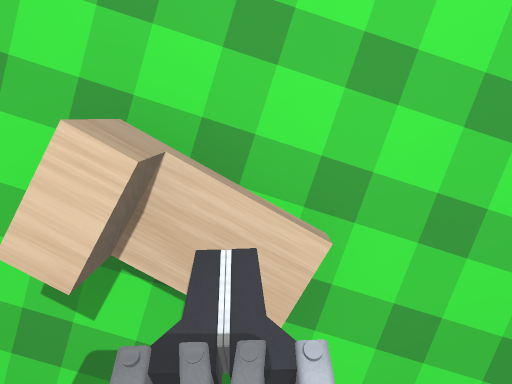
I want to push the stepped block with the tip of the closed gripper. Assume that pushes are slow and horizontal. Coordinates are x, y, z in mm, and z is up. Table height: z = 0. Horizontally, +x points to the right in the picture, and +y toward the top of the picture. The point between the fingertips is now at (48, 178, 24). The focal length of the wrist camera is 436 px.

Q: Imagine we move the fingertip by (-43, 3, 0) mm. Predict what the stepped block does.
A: It slides, and turns clockwise by about 15° (seen from above).

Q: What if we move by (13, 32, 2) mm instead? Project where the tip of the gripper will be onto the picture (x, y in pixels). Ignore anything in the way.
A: (271, 163)

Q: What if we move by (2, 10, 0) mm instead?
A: (233, 233)

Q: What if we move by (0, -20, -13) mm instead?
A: (231, 311)

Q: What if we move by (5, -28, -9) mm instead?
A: (245, 336)
